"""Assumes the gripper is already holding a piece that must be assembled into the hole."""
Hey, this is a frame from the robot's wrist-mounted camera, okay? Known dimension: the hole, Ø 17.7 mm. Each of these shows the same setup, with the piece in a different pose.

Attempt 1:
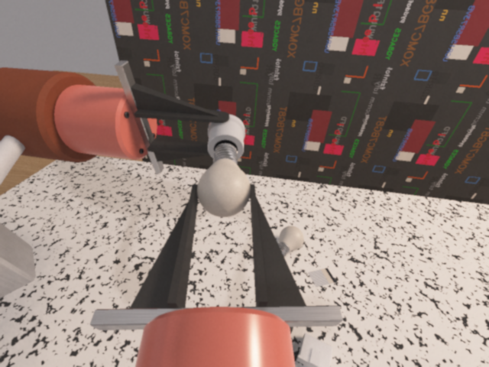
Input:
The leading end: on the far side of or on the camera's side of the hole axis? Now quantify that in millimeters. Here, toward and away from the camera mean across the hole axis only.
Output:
0.0 mm
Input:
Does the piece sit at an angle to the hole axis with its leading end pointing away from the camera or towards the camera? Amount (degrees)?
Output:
0°
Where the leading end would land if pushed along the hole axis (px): (225, 149)
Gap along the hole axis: 3.1 mm

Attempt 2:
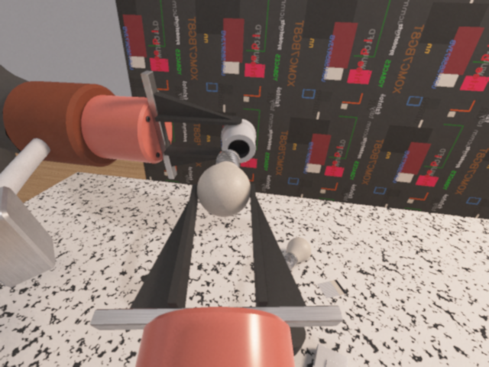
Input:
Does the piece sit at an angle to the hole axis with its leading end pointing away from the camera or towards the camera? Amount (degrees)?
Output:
Away, 3°
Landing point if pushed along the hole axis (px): (228, 149)
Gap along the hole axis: 13.9 mm

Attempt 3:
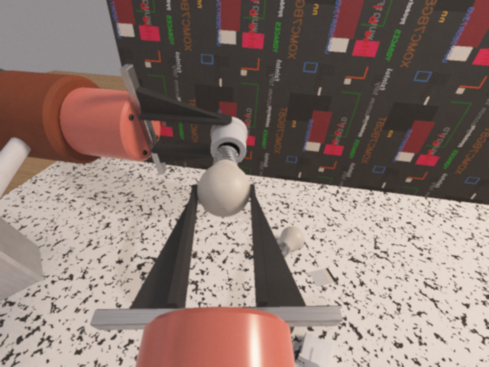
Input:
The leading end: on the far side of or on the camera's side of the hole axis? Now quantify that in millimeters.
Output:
Camera's side, 0.4 mm
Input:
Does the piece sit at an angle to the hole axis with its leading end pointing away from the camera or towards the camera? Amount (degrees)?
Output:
Away, 4°
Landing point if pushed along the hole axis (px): (226, 150)
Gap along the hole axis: 4.6 mm

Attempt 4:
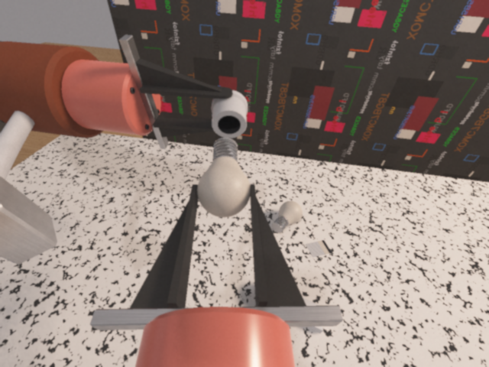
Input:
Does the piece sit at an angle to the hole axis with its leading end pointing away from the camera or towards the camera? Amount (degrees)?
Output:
Towards, 6°
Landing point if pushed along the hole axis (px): (226, 125)
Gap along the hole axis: 22.4 mm

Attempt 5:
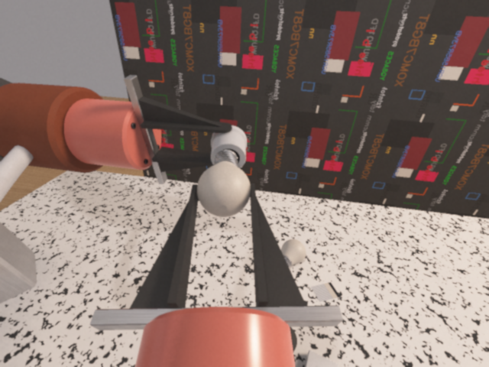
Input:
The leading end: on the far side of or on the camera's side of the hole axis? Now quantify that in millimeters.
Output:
Camera's side, 1.5 mm
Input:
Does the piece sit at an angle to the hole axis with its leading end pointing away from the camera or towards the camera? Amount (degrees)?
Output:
Away, 5°
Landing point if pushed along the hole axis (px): (226, 156)
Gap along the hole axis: 3.0 mm
